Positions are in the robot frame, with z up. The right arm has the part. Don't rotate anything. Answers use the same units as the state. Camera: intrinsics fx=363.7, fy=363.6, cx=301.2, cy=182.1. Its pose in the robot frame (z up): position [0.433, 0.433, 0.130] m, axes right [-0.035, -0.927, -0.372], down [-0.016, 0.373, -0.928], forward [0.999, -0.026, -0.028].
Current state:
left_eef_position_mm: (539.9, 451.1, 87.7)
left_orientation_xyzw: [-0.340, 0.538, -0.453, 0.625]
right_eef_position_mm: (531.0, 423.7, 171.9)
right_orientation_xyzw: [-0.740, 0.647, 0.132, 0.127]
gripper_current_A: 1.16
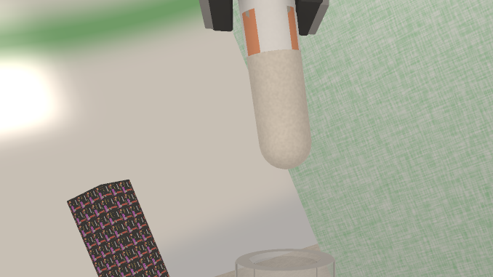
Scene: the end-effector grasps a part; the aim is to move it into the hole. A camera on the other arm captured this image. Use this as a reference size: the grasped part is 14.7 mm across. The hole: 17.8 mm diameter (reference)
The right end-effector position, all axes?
(531.0, 423.7, 171.9)
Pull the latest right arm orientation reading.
[-0.740, 0.647, 0.132, 0.127]
